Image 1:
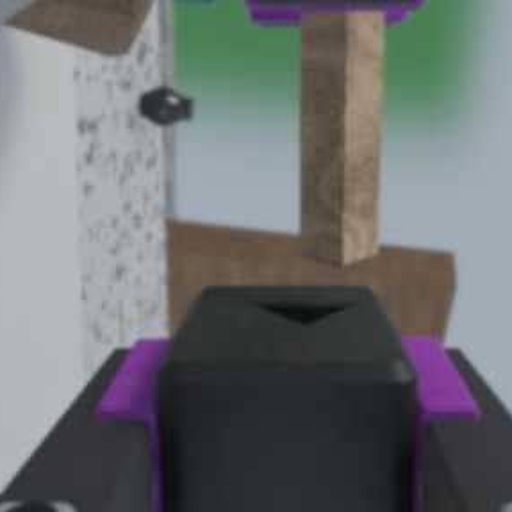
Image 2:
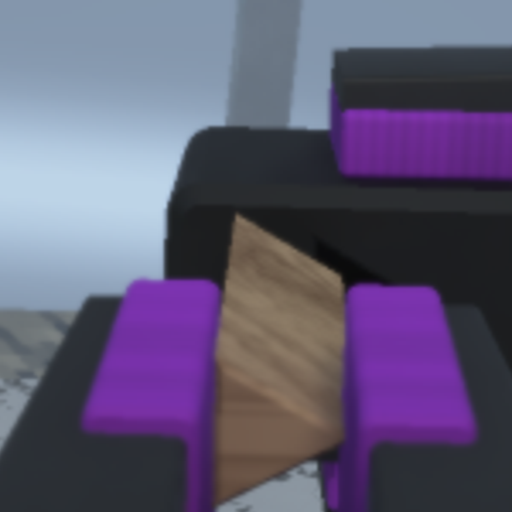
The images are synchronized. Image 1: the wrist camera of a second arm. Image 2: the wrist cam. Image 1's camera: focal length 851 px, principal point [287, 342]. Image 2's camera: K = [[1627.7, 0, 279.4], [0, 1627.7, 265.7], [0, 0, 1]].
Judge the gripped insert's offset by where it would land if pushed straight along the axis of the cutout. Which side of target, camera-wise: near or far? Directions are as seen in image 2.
Near.
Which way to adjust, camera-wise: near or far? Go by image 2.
Far.
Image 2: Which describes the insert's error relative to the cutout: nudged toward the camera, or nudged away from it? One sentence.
It's nudged toward the camera.
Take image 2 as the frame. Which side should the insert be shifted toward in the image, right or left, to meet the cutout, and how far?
Right, 8.2 mm
